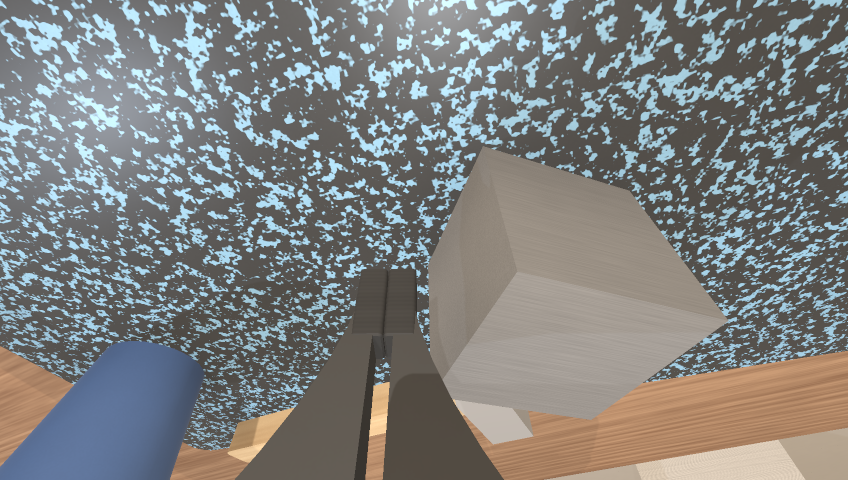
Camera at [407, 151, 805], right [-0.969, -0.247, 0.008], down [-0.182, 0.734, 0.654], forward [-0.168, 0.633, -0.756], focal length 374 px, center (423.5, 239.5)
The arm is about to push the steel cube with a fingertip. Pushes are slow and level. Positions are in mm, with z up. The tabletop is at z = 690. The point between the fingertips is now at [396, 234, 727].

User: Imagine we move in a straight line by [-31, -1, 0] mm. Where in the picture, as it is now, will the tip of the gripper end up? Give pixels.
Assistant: [486, 294]

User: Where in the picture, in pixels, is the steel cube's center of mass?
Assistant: [537, 285]

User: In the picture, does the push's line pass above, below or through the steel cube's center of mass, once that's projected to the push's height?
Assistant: Through it

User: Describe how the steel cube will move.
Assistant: It slides along with almost no turn.

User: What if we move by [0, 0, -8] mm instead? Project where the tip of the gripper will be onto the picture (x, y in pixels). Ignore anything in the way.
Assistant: [391, 262]

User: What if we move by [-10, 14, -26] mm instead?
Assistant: [413, 259]

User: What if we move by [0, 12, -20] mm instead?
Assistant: [386, 264]

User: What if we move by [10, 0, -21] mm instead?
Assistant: [363, 231]
